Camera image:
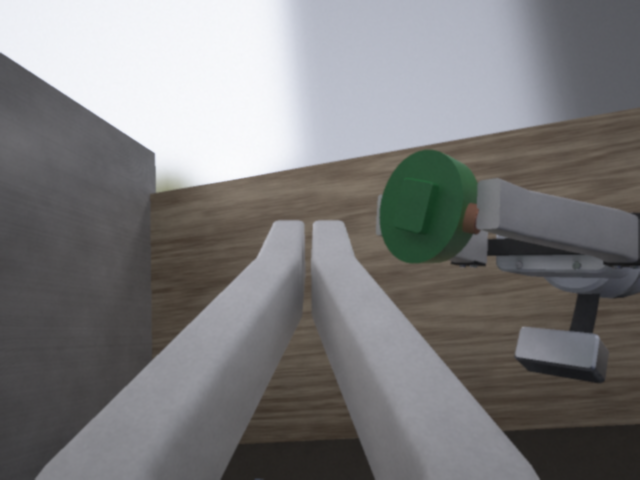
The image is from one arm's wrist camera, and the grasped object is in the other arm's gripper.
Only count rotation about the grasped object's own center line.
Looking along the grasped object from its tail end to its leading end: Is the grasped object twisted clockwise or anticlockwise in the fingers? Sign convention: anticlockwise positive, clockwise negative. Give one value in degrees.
16

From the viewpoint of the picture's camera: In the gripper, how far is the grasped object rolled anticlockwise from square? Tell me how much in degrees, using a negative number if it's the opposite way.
-16

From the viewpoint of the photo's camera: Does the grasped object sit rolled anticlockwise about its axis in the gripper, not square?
No

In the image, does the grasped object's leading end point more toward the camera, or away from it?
Toward

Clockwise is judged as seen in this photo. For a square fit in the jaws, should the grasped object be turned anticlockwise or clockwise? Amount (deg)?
16 degrees anticlockwise
